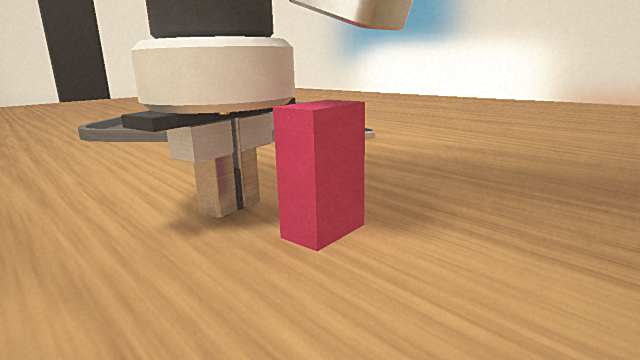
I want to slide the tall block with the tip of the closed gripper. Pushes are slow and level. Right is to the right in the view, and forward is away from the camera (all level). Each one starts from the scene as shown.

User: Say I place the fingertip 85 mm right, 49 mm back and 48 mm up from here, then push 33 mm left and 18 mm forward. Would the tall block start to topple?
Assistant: Yes.

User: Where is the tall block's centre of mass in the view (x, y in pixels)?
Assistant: (322, 170)

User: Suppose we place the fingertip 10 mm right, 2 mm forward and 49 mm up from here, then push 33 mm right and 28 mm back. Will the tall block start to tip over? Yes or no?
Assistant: Yes

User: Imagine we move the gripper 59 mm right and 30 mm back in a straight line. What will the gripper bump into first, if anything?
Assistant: The tall block

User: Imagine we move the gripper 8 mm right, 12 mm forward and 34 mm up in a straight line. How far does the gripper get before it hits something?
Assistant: All the way
